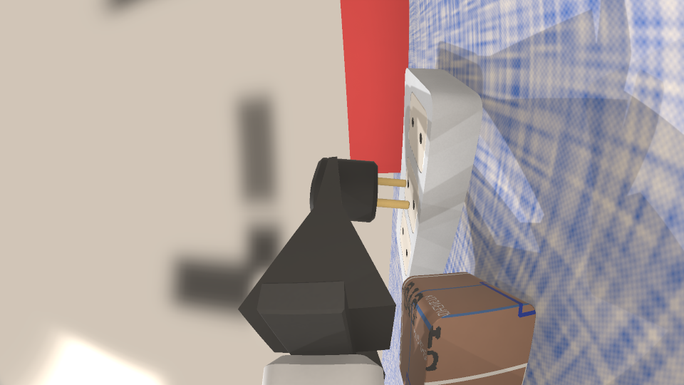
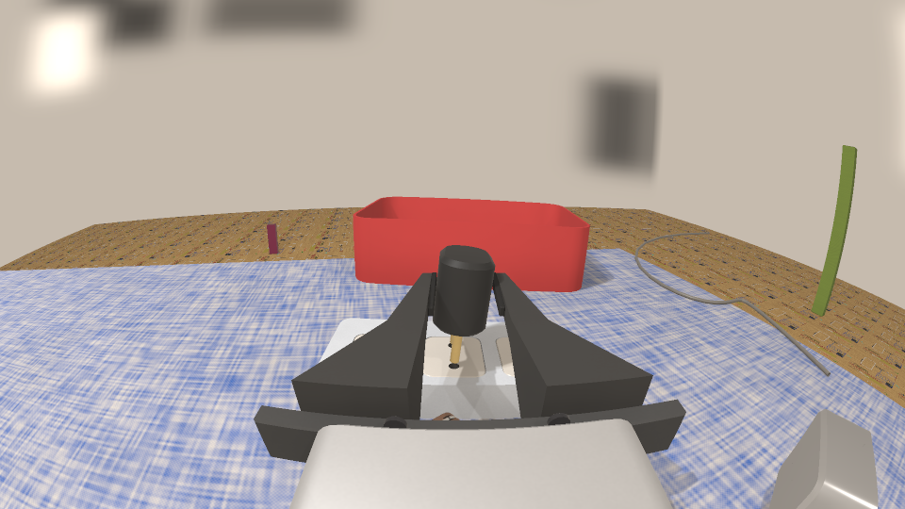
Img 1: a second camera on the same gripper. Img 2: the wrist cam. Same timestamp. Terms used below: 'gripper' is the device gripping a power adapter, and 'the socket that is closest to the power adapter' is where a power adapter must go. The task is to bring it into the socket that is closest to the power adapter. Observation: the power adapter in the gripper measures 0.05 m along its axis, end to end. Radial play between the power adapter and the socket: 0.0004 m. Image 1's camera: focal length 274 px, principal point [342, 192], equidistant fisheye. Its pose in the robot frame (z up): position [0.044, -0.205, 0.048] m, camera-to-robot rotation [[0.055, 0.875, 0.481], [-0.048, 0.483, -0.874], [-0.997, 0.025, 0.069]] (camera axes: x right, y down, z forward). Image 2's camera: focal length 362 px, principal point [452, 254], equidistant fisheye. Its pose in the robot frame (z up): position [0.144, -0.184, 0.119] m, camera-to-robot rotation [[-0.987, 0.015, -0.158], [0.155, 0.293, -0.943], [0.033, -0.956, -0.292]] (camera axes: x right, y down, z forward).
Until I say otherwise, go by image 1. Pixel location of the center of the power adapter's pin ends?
[407, 193]
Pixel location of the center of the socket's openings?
[410, 193]
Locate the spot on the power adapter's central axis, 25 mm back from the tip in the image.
[361, 190]
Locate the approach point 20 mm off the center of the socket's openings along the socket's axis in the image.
[374, 194]
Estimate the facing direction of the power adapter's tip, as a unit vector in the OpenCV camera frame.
[0.99, 0.08, -0.07]
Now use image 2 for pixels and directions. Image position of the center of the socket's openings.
[453, 355]
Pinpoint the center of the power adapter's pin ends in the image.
[454, 352]
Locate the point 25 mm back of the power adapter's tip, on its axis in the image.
[460, 305]
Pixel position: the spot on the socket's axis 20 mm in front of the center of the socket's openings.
[454, 319]
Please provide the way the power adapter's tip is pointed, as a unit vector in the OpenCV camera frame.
[-0.12, 0.97, 0.23]
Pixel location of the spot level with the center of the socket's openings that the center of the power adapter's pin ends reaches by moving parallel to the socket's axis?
[453, 355]
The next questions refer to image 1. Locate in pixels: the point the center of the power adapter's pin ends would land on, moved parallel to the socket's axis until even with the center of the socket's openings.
[410, 193]
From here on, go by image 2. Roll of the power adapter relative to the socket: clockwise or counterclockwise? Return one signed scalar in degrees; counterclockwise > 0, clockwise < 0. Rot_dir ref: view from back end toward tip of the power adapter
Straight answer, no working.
-1
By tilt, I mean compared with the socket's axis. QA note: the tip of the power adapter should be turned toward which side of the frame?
Right
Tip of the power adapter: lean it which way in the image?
Right
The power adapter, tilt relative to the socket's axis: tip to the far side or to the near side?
Near side
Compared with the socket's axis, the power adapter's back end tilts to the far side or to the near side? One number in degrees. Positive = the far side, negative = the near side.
4
